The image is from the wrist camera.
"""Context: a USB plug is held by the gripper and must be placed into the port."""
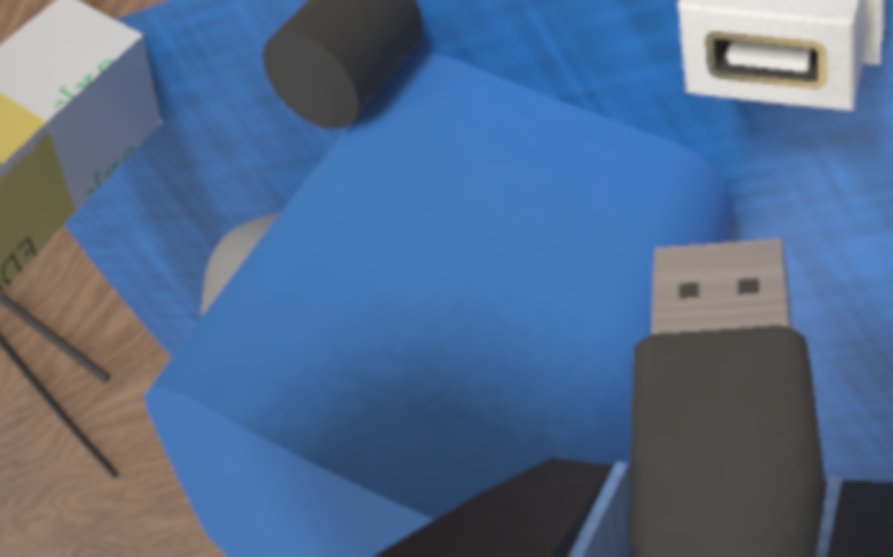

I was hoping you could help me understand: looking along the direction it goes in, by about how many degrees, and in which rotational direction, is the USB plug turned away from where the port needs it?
3.5° counterclockwise

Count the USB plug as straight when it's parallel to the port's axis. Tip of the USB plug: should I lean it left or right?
Right.

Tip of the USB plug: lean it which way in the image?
Right

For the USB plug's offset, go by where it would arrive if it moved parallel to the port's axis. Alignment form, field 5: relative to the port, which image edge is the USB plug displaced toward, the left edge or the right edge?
Right edge
